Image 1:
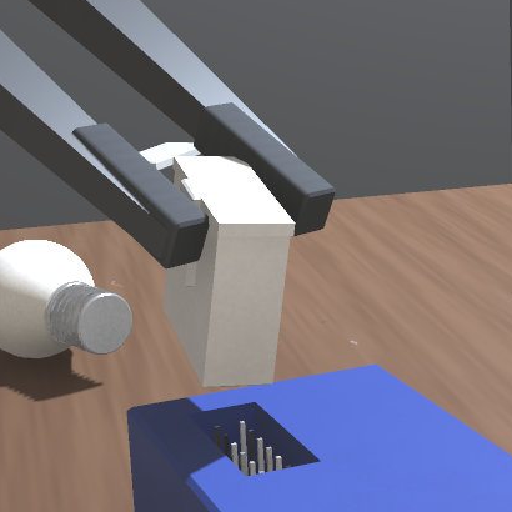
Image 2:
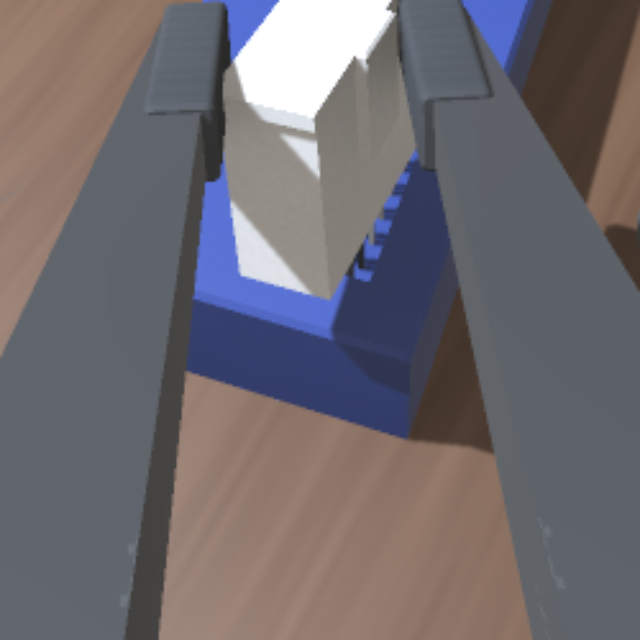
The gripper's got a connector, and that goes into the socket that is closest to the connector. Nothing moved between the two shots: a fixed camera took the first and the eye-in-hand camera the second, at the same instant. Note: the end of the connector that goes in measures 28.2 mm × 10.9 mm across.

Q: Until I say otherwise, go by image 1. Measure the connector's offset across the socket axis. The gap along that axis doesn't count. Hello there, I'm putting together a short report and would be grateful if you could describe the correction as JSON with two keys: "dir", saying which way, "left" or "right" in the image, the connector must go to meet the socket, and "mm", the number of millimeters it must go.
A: {"dir": "right", "mm": 4.7}

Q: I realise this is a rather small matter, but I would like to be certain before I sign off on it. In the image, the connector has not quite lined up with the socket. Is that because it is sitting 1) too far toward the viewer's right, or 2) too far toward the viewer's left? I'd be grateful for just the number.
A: 2

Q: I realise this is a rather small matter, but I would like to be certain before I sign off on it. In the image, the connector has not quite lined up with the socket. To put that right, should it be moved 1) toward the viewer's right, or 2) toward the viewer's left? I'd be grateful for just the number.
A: 1

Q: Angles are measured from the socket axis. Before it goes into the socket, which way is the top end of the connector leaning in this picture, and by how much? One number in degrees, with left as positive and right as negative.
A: -9°

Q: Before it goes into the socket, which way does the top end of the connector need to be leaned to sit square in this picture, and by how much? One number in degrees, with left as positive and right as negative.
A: 9°

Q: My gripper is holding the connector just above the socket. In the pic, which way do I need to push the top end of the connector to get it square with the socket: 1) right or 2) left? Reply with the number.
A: 2

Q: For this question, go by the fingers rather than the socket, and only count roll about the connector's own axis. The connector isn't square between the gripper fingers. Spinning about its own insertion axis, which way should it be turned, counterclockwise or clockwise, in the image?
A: counterclockwise

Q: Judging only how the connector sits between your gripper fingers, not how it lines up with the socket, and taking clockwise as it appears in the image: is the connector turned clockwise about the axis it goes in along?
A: Yes

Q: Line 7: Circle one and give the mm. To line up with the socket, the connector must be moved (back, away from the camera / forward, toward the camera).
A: Forward, toward the camera, 11.7 mm

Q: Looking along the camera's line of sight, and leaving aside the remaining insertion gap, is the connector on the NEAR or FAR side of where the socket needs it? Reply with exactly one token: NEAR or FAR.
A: FAR

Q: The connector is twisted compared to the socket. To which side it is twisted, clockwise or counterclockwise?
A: Clockwise

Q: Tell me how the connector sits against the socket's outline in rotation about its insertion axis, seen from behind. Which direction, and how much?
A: Clockwise, 4 degrees

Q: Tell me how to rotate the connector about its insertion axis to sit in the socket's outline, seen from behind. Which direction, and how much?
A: Counterclockwise, 4 degrees

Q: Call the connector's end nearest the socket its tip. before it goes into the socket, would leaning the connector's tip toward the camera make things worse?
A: no

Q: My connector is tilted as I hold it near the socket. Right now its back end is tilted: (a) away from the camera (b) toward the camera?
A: b

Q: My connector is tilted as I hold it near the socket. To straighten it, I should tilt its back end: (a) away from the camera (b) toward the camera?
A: a
